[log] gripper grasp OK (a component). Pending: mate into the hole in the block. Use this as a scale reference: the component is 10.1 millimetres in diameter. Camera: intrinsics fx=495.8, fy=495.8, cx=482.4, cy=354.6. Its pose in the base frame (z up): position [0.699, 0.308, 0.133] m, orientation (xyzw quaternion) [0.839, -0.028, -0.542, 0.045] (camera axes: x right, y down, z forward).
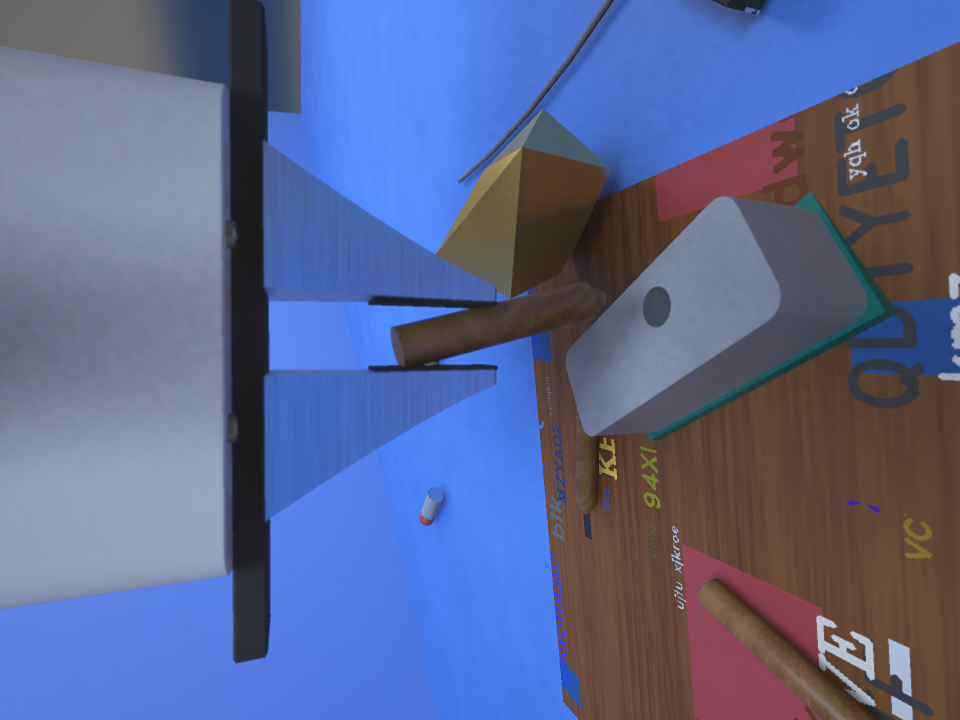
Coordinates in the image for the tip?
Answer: (604, 296)
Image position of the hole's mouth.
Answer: (656, 307)
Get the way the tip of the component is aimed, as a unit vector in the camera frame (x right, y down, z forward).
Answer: [0.90, -0.25, 0.35]
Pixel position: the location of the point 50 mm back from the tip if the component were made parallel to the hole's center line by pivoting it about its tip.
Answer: (418, 288)
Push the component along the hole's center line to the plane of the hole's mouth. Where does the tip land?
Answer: (663, 299)
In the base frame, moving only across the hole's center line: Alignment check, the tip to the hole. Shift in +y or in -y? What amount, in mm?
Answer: -y, 1.8 mm
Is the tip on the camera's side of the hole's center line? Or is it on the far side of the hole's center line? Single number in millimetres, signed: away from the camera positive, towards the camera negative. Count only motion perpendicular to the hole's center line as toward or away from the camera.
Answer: -2.6
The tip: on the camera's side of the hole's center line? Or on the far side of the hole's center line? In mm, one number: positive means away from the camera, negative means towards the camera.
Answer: -2.6
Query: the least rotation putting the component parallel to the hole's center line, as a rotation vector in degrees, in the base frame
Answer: [-14, 0, -1]
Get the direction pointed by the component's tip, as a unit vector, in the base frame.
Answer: [0.05, 0.14, -0.99]
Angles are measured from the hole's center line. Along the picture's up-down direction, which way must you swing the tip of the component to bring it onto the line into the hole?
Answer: Downward
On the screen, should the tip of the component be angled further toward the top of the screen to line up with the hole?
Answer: No
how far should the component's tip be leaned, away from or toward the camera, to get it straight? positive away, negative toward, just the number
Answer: -2°
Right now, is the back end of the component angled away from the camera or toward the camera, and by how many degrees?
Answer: Toward the camera, 2 degrees
